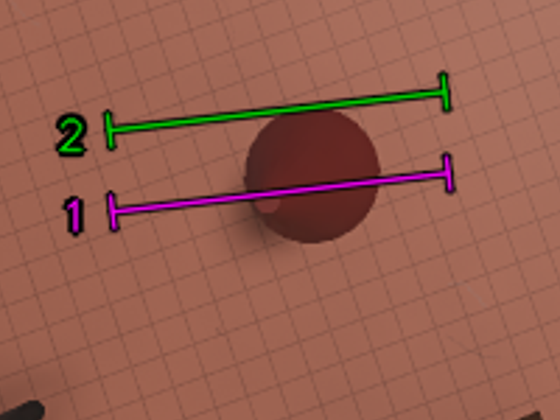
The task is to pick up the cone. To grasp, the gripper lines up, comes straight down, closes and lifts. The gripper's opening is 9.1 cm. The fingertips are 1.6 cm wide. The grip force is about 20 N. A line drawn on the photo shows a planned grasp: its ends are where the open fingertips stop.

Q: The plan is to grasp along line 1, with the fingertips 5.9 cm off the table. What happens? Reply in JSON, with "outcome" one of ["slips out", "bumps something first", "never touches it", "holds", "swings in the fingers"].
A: {"outcome": "holds"}
